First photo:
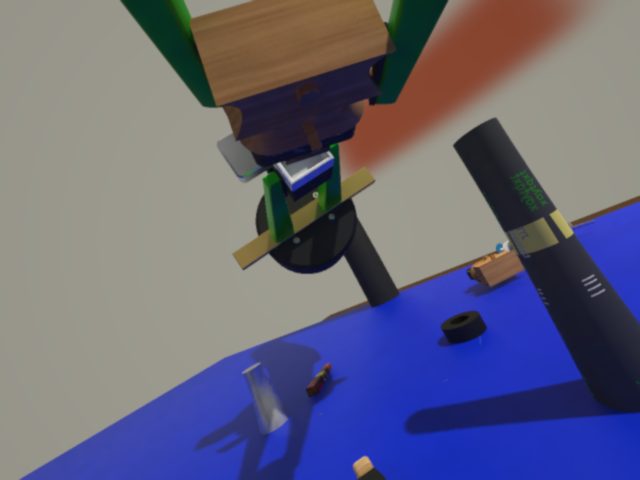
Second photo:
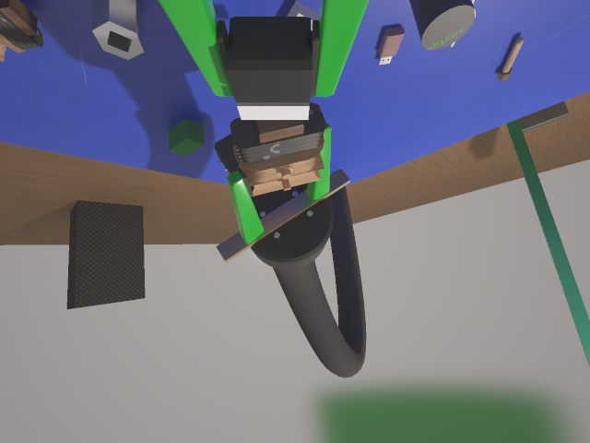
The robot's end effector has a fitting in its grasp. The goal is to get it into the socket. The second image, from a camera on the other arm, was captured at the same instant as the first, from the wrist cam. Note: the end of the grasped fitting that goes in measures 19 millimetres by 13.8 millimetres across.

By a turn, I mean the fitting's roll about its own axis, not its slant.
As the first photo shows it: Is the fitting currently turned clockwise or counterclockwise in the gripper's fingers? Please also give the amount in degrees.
19° counterclockwise
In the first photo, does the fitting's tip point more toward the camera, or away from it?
Away
